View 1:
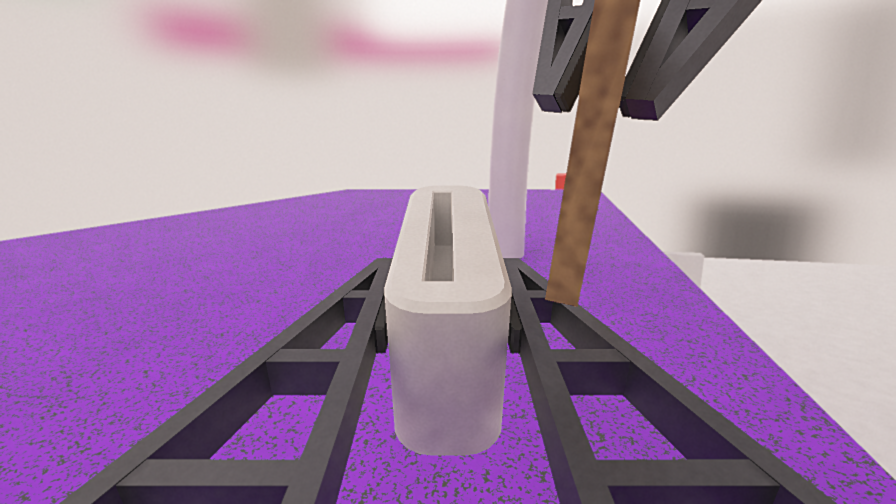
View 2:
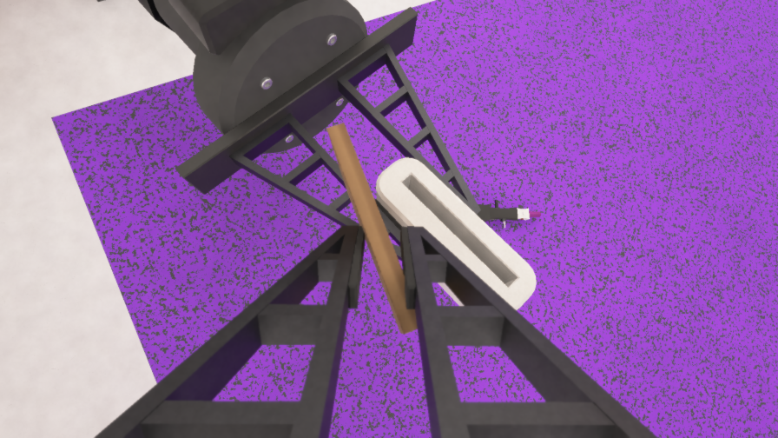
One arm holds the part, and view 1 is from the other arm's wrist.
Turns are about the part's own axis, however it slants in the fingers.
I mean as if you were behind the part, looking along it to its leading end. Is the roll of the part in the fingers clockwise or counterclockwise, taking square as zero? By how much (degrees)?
counterclockwise, 21°
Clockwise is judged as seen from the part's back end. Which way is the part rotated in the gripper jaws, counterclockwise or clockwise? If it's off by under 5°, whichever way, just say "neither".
counterclockwise
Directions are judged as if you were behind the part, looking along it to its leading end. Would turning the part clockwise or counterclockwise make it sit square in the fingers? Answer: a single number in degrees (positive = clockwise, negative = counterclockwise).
21
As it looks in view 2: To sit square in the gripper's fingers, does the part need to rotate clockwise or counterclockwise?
clockwise
